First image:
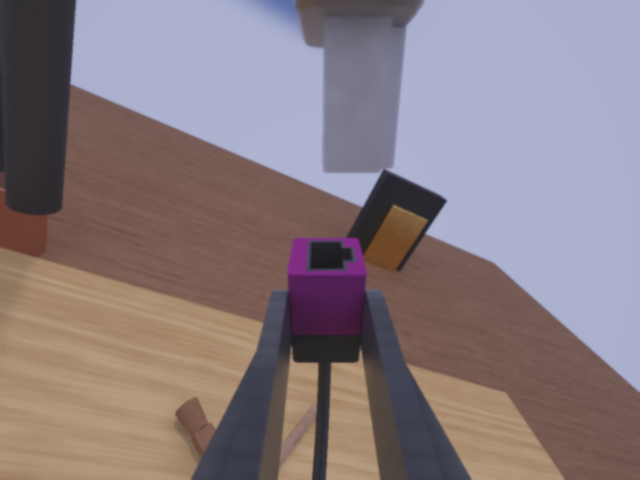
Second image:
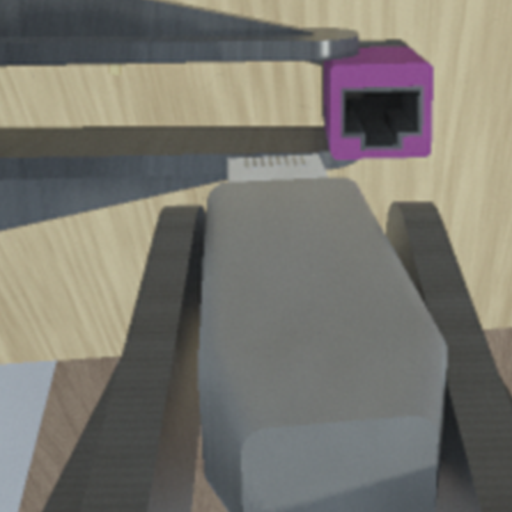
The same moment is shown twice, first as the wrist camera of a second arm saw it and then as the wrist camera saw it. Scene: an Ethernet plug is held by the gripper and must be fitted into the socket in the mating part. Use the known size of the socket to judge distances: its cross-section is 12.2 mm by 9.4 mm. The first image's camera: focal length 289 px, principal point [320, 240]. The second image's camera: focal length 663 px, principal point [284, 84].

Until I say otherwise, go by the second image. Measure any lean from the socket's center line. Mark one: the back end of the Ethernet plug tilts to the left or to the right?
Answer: right
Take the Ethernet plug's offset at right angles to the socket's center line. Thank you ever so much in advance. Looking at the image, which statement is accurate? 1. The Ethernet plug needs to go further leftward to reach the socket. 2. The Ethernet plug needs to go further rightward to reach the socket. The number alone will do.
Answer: 2
